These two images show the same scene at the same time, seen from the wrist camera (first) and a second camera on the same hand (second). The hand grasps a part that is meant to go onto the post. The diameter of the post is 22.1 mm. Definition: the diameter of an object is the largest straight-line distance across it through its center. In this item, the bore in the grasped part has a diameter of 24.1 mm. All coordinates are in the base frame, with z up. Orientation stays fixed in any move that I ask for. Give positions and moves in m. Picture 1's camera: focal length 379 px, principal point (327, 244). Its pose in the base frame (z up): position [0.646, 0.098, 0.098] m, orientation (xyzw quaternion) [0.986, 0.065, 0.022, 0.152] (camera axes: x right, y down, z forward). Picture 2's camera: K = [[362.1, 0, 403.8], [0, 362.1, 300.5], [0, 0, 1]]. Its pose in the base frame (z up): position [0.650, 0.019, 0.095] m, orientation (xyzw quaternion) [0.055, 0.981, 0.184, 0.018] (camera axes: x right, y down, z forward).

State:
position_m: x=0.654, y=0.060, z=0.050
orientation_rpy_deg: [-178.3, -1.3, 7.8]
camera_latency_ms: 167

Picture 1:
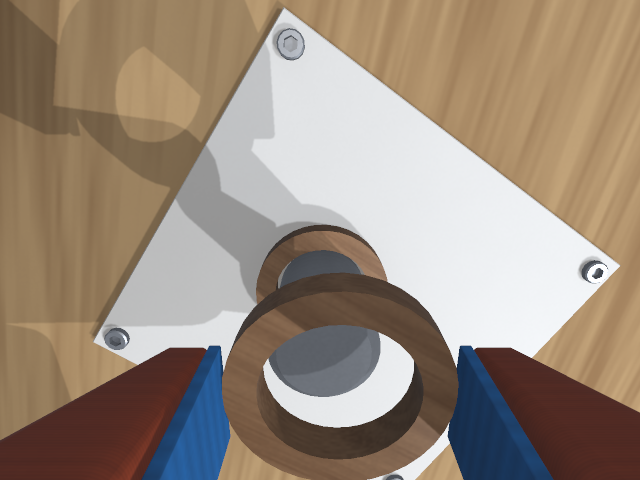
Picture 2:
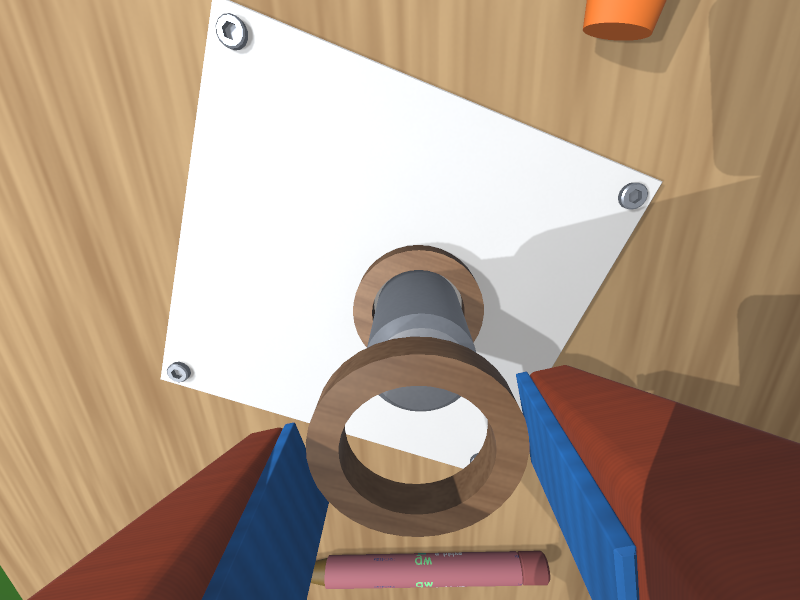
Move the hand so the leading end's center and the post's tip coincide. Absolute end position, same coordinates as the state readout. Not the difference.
x=0.652, y=0.055, z=0.040

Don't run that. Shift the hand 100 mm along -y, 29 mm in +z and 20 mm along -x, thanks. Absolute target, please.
x=0.634, y=-0.040, z=0.079

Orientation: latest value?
[-178.3, -1.3, 7.8]
